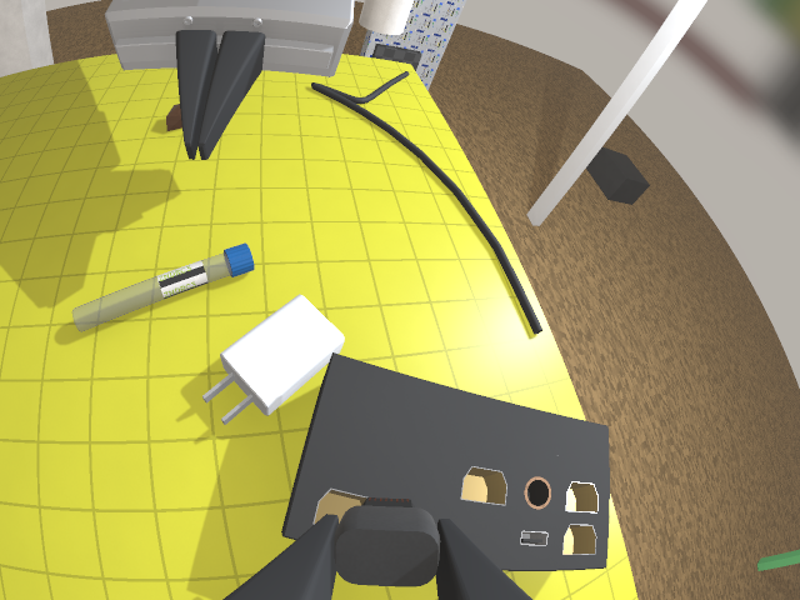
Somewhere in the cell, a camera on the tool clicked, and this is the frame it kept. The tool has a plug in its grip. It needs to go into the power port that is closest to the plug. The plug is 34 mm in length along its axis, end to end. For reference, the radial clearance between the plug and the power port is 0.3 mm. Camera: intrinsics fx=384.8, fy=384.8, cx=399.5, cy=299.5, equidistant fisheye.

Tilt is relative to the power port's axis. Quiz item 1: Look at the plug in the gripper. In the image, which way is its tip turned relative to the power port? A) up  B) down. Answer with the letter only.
A
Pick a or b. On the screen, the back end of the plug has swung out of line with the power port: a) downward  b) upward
a
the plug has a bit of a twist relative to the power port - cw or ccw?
ccw
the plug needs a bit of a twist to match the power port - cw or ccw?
cw
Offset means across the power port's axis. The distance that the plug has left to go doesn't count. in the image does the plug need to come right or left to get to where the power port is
left
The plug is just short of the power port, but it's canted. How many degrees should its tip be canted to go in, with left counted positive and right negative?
+15°
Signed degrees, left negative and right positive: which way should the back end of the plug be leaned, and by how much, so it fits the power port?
+15°
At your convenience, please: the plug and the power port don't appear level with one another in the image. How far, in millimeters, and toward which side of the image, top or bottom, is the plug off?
Toward the bottom, 2 mm
